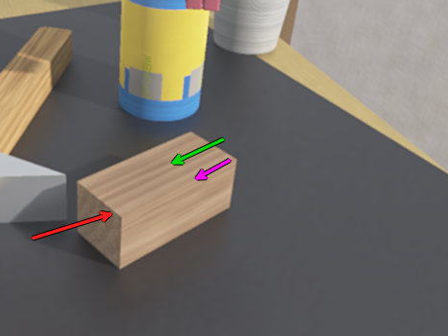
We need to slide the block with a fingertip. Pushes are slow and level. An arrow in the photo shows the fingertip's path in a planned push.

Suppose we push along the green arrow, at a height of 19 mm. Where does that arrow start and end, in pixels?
From [222, 139] to [173, 162]

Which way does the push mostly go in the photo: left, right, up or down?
left

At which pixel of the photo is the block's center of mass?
[158, 195]

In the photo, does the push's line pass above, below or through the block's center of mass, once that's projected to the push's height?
Above it

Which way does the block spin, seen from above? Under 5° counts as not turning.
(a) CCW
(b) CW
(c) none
a
